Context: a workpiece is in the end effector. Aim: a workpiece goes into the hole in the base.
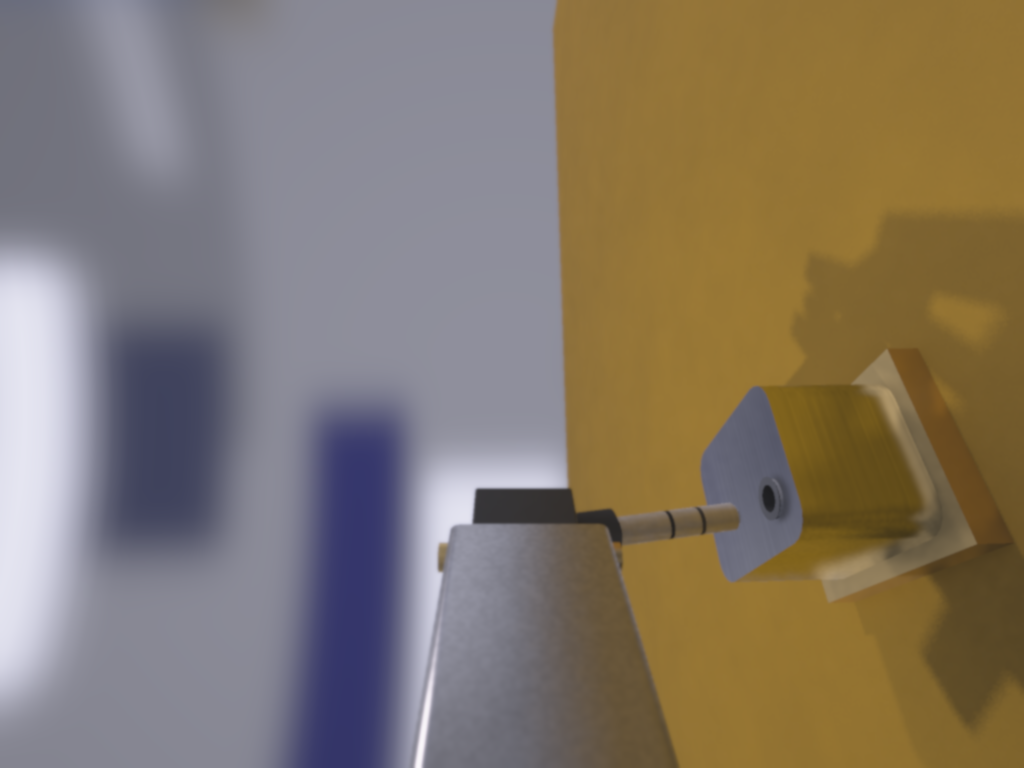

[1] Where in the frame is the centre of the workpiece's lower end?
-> (735, 515)
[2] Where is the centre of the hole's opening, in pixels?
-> (768, 498)
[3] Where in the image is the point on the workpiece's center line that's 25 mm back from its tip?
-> (634, 529)
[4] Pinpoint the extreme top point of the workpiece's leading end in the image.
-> (733, 506)
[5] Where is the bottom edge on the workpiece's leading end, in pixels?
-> (737, 525)
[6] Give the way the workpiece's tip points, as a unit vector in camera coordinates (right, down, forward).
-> [0.98, -0.09, 0.16]
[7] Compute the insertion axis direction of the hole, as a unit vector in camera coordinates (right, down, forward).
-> [1.00, -0.02, 0.03]
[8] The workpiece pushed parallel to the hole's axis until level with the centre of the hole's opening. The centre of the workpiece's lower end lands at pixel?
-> (780, 514)
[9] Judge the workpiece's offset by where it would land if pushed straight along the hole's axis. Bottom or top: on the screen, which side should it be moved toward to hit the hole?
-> top
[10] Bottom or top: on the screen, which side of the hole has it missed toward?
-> bottom
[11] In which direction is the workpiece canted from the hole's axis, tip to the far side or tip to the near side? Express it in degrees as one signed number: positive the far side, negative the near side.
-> 6.2
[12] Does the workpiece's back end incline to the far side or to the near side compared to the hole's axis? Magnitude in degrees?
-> near side, 6.2°
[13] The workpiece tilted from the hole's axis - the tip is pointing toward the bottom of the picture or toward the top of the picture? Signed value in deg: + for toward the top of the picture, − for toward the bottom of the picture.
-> 5.4
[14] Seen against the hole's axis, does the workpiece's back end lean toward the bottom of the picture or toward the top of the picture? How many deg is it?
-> down, 5.4°
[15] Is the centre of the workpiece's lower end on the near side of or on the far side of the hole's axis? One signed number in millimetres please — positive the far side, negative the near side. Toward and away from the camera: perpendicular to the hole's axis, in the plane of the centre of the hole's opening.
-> -4.9
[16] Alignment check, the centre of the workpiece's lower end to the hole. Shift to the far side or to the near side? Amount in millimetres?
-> far side, 4.9 mm
